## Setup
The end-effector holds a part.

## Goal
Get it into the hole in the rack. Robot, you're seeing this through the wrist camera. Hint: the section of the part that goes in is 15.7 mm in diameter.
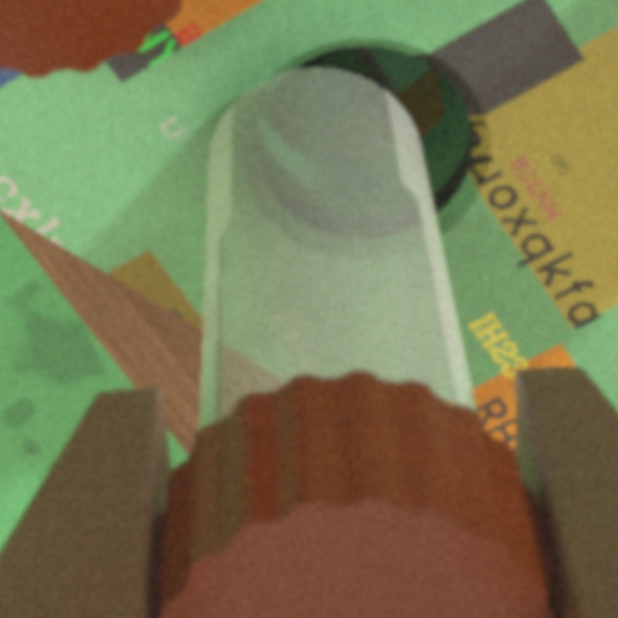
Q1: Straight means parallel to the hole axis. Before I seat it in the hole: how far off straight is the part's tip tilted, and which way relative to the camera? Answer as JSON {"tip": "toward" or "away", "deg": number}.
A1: {"tip": "away", "deg": 3}
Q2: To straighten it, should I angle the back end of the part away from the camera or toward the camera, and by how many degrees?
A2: Away from the camera, 3 degrees
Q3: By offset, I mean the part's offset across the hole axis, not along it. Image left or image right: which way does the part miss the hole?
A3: Image left
